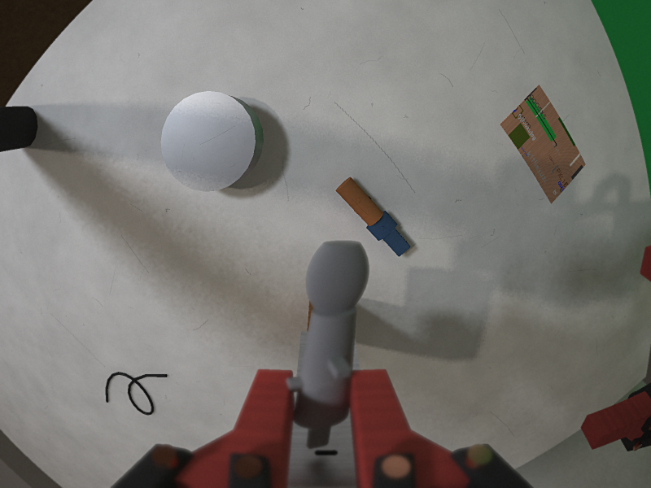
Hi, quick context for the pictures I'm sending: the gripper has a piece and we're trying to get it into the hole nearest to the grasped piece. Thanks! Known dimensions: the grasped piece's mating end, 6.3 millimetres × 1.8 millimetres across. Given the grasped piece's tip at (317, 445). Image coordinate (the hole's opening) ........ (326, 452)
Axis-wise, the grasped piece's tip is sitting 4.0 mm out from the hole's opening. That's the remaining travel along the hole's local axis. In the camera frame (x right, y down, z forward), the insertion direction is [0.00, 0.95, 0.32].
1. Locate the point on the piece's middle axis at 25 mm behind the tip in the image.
(325, 381)
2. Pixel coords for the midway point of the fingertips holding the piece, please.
(321, 388)
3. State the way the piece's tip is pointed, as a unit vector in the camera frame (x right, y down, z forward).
[-0.09, 0.95, 0.30]
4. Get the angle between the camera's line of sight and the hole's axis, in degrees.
35
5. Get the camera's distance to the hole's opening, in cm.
10.1 cm
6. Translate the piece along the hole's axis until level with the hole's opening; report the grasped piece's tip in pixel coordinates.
(317, 453)
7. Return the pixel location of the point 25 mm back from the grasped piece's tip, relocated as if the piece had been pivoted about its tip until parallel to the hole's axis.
(316, 382)
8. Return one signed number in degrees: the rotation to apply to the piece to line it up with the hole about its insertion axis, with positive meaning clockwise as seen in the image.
20
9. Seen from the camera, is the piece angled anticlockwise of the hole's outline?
Yes
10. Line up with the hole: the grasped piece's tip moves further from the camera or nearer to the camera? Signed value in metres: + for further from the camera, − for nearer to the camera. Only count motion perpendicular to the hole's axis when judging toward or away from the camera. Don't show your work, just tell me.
0.0001
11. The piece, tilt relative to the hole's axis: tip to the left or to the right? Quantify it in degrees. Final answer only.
5° left
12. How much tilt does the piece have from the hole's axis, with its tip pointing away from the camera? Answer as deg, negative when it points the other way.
-1
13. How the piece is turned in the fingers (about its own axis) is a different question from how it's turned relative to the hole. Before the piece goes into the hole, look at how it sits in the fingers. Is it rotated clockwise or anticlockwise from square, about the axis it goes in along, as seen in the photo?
It's rotated anticlockwise from square.
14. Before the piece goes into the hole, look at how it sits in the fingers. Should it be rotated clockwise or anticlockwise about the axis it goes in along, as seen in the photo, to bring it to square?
It should be rotated clockwise.
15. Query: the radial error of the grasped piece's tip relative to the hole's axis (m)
0.0025
